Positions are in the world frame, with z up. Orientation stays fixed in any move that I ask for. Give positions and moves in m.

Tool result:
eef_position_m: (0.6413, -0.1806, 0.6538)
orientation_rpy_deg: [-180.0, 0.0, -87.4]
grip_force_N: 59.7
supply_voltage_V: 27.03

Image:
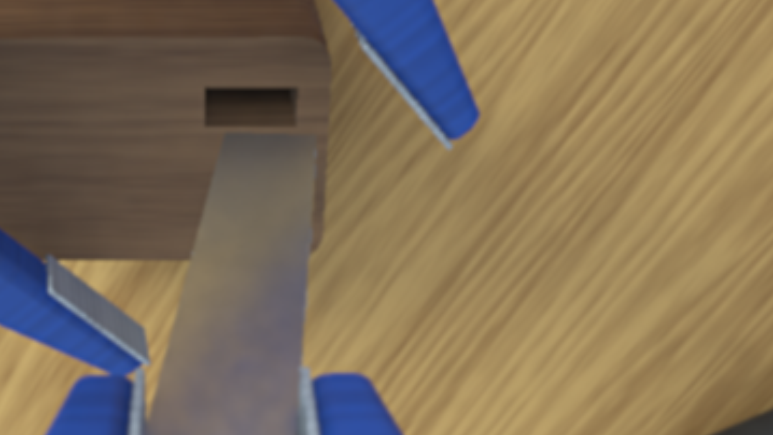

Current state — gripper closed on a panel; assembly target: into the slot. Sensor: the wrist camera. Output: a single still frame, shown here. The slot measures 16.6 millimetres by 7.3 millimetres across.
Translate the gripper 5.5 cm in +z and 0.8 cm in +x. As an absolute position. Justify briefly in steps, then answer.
Now at (0.6413, -0.1806, 0.6538)
Move by (0.0080, 0.0000, 0.0550)
x: 0.6413 + 0.0080 = 0.6493
y: -0.1806 + 0.0000 = -0.1806
z: 0.6538 + 0.0550 = 0.7088
Answer: (0.6493, -0.1806, 0.7088)
